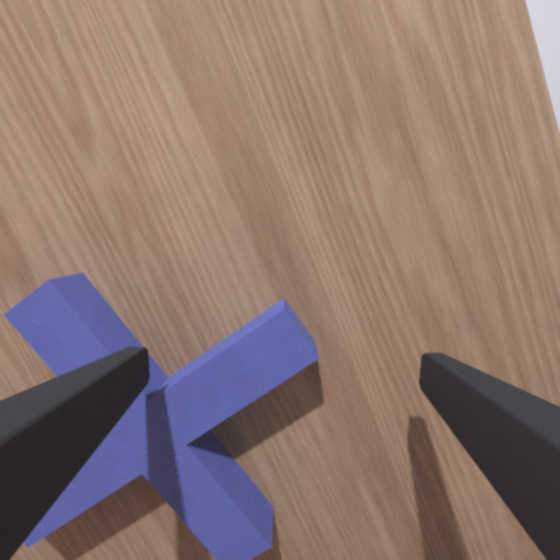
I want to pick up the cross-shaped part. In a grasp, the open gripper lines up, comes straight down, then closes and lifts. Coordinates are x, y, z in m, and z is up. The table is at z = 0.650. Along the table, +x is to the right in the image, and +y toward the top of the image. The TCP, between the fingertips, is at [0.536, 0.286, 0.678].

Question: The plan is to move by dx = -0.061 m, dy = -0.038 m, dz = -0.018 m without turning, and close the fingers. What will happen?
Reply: It's held firmly, and lifts cleanly.
